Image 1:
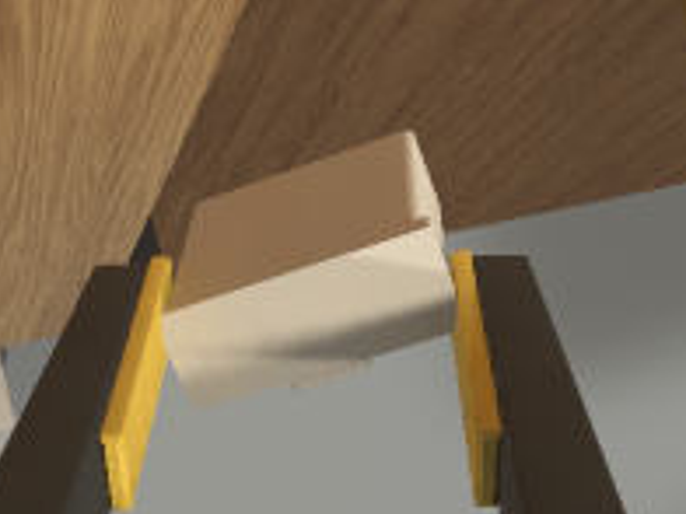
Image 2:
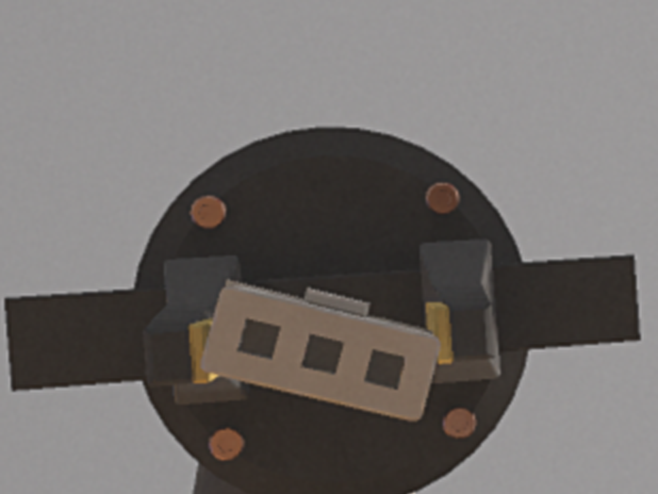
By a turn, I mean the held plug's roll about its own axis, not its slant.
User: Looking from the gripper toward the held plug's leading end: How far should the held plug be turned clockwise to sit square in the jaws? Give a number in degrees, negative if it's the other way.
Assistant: +19
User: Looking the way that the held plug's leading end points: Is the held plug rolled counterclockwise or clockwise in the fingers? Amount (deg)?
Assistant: 19 degrees counterclockwise
